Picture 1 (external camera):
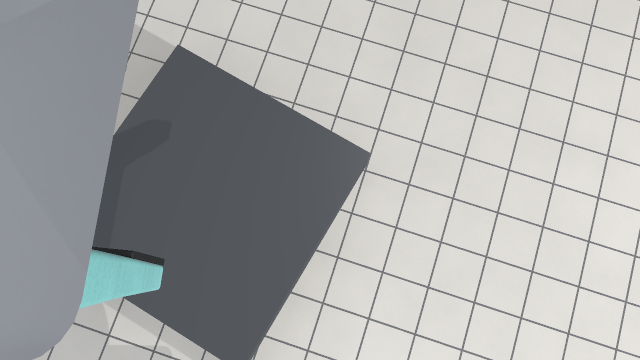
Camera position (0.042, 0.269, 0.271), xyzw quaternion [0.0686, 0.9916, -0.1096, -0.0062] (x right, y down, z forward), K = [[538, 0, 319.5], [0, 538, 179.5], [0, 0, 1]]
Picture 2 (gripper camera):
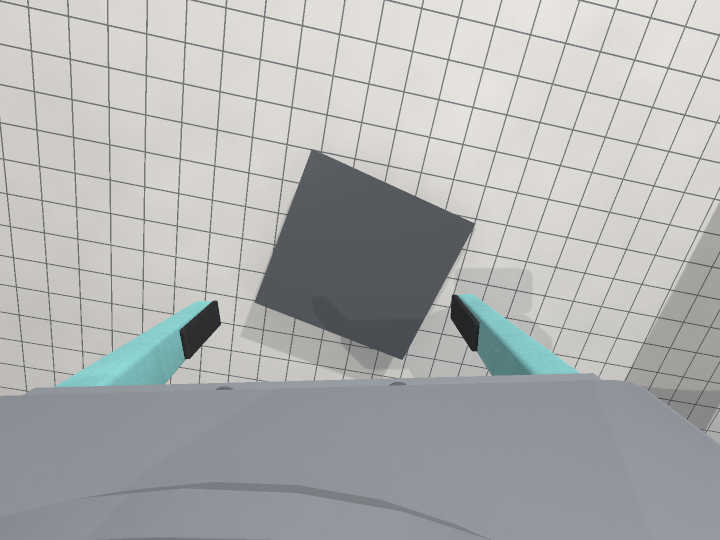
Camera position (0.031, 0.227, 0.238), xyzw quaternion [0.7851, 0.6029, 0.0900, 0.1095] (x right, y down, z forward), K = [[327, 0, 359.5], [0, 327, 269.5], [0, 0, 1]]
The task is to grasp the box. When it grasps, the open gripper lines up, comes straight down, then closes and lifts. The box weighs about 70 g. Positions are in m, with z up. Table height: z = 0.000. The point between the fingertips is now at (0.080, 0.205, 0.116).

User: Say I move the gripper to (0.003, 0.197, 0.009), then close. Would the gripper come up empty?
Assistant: Yes.

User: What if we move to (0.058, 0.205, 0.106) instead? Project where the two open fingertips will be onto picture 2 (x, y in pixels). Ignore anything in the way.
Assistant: (209, 256) and (434, 250)

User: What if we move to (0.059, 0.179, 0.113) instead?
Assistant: (143, 278) and (375, 272)
